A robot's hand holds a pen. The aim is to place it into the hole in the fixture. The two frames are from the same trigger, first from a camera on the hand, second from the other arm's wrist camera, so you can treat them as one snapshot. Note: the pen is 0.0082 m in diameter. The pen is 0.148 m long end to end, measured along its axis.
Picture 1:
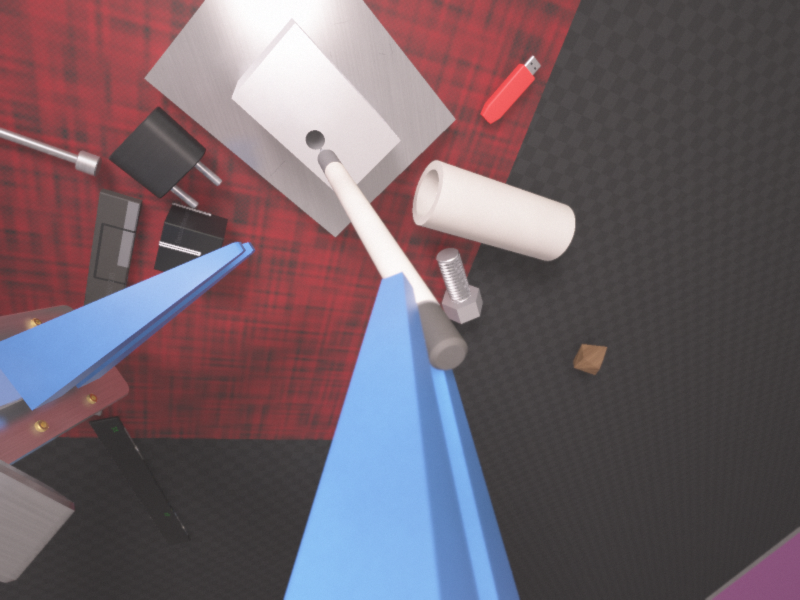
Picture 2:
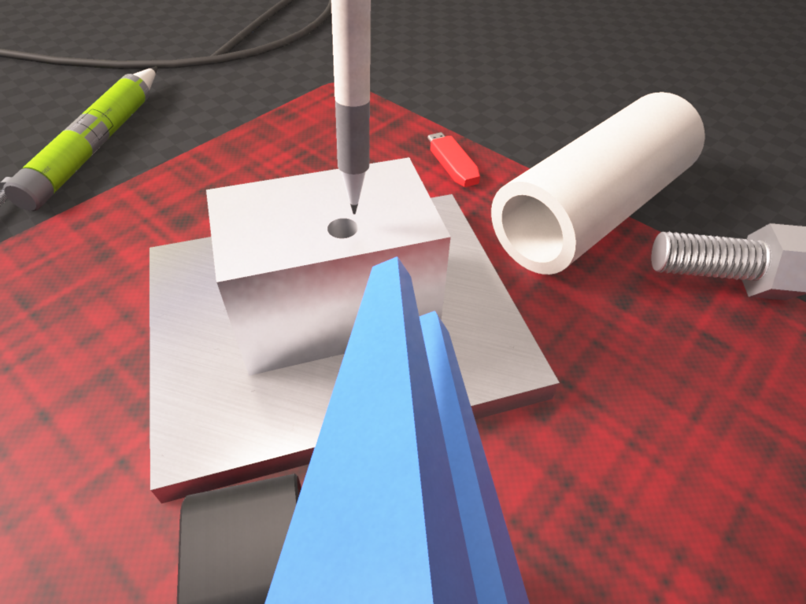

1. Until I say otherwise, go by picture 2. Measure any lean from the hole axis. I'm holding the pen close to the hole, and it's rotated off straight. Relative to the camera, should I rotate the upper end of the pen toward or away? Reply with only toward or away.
toward
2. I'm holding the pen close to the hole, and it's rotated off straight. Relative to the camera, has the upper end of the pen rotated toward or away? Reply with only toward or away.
away
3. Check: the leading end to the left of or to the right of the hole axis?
Right
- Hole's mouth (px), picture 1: [315, 140]
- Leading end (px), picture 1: [321, 149]
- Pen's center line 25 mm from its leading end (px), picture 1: [331, 166]
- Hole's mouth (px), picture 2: [342, 228]
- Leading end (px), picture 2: [354, 213]
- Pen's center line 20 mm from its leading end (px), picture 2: [353, 148]
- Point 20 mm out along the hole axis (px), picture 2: [337, 169]
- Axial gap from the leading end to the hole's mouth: 0.49 cm
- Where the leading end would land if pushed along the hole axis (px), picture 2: [355, 227]
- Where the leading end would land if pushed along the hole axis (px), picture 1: [320, 146]
